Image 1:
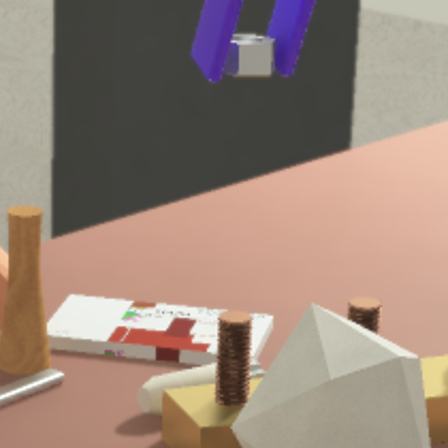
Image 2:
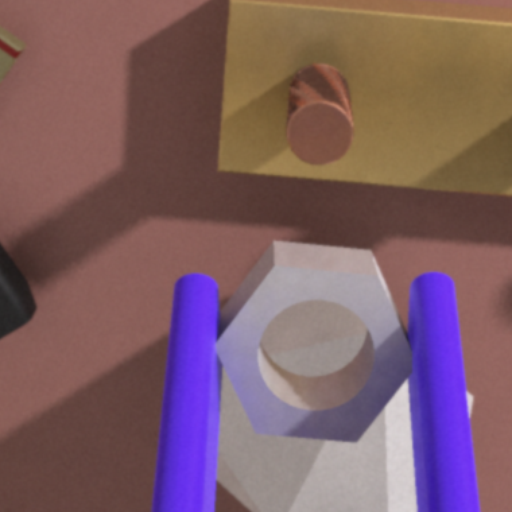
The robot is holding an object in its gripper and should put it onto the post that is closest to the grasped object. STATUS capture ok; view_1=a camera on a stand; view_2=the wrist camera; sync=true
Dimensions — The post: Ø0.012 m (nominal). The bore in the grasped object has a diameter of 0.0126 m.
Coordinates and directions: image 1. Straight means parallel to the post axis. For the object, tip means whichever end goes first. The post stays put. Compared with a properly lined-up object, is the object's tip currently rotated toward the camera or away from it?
The tip is rotated 5° toward the camera.
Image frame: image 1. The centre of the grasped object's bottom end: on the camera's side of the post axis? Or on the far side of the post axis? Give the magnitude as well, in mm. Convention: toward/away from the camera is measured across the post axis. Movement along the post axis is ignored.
Camera's side, 1 mm
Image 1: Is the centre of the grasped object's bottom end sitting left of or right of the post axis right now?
Left
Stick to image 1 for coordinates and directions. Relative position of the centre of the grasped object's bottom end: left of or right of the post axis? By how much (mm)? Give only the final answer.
Left, 1 mm
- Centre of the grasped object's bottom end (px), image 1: (243, 71)
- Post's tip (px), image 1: (235, 316)
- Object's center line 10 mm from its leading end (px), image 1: (244, 39)
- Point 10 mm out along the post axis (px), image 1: (236, 288)
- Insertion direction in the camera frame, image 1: [-0.06, 0.93, 0.35]
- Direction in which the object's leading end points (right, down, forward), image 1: [-0.05, 0.96, 0.28]
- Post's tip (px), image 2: (320, 133)
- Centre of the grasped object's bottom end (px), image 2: (312, 324)
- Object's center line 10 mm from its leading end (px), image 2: (316, 355)
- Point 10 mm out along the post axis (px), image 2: (320, 149)
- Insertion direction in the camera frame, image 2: [0.00, -0.30, 0.95]
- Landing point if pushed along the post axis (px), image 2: (312, 134)
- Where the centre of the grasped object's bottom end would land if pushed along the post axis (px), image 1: (232, 317)
